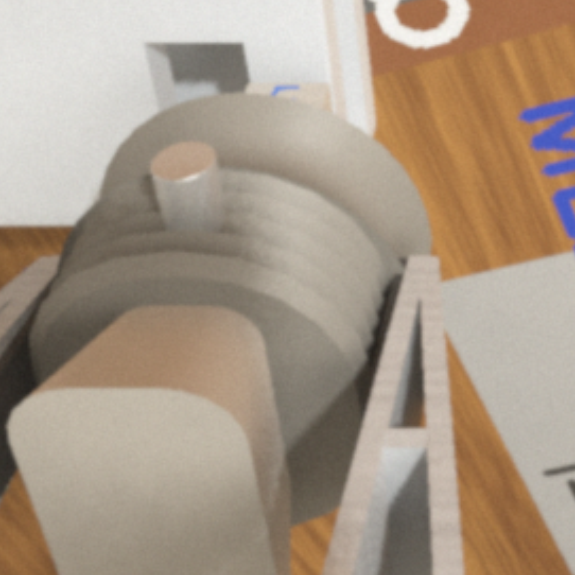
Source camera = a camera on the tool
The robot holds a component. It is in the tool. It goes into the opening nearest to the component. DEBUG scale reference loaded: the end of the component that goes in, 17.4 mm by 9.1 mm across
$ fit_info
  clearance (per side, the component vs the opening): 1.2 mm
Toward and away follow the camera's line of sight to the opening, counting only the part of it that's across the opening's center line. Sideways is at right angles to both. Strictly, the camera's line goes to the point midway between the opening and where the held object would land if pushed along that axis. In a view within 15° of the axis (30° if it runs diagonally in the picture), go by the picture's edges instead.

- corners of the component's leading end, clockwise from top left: [252, 82], [329, 82], [343, 195], [271, 195]

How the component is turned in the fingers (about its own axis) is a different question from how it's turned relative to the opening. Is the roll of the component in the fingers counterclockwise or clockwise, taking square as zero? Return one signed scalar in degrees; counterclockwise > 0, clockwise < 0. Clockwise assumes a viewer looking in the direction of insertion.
0.0
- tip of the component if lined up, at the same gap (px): [197, 132]
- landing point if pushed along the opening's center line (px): [306, 119]
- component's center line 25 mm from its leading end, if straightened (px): [244, 302]
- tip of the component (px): [299, 140]
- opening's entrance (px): [207, 112]

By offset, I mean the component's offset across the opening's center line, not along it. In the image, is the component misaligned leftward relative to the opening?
No

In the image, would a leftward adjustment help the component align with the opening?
Yes
